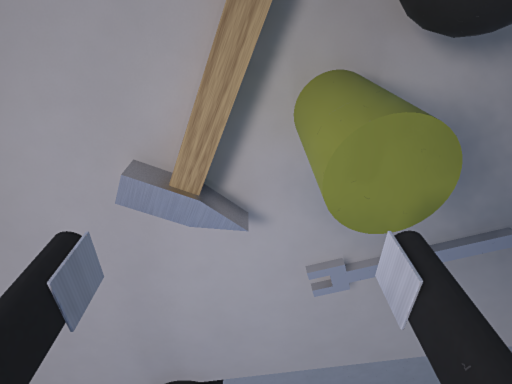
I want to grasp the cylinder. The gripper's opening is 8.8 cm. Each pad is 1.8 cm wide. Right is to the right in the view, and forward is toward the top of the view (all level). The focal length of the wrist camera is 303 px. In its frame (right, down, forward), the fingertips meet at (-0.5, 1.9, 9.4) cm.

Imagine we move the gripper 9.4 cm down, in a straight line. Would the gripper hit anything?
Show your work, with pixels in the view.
Path of the gripper's tip: (240, 254) to (245, 143)
Height above the table: 13.5 cm to 4.1 cm
After 3.7 cm, a finger hits the cylinder at (351, 187).
Answer: Yes

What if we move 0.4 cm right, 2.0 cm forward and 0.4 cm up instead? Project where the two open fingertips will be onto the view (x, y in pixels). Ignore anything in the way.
(84, 206) and (416, 206)

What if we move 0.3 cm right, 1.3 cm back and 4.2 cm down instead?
(153, 212) and (347, 212)

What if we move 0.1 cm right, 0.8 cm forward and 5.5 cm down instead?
(149, 156) and (342, 157)

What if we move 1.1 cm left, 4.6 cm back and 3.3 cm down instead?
(129, 280) and (312, 279)

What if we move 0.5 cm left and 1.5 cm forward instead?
(66, 215) and (374, 215)

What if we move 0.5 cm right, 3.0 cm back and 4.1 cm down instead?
(162, 243) and (345, 242)

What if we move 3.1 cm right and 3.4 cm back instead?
(206, 324) and (444, 322)
